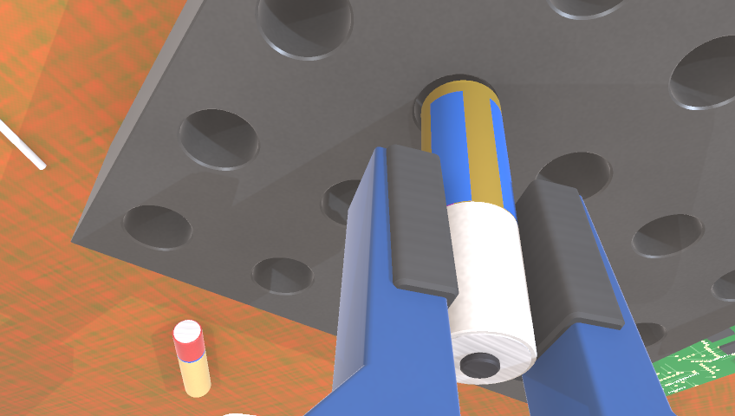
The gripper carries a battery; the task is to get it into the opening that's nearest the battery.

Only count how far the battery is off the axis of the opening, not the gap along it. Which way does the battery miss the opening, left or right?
right

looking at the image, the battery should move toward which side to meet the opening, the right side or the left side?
the left side

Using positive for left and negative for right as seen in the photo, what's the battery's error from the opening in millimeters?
-0.9 mm

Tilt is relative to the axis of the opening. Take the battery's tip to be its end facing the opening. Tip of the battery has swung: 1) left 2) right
2
